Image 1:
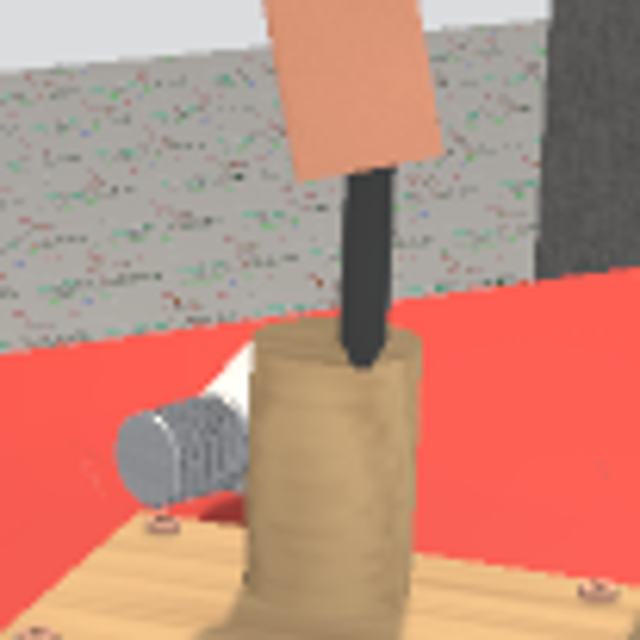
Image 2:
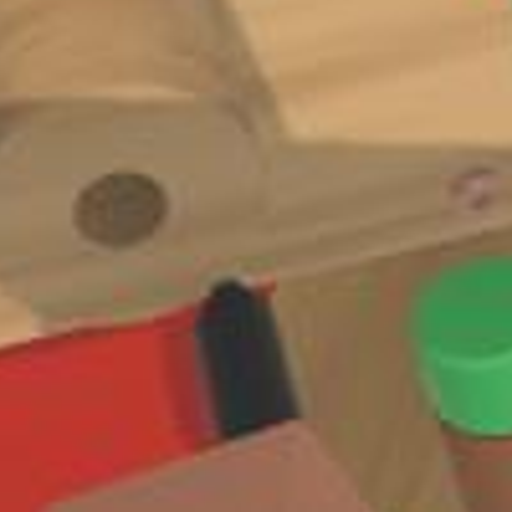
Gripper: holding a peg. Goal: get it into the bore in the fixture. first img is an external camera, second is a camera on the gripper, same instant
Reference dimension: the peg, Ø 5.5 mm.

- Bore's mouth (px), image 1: (336, 340)
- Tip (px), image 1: (362, 366)
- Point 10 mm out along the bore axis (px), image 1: (340, 255)
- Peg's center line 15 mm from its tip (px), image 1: (367, 235)
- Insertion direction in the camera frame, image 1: [0.01, 0.96, 0.29]
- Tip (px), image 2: (227, 293)
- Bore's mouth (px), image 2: (120, 209)
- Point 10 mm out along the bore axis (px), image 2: (138, 313)
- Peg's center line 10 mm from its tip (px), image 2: (252, 398)
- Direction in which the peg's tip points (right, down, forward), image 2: [-0.21, -0.46, 0.86]
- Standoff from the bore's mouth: 0 mm
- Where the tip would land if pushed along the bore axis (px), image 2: (227, 291)
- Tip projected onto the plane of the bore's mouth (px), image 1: (361, 367)
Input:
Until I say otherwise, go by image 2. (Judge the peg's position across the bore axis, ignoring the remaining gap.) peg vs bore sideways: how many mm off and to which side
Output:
6 mm, right
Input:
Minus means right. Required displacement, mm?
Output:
6 mm
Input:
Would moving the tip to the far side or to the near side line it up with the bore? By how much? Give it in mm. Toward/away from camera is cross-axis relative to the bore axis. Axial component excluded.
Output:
9 mm to the near side
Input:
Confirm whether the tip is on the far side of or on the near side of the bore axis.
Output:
Far side
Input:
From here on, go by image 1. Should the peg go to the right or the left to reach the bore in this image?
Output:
The left
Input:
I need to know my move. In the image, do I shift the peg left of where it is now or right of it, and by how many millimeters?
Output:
Left of it, 3 mm
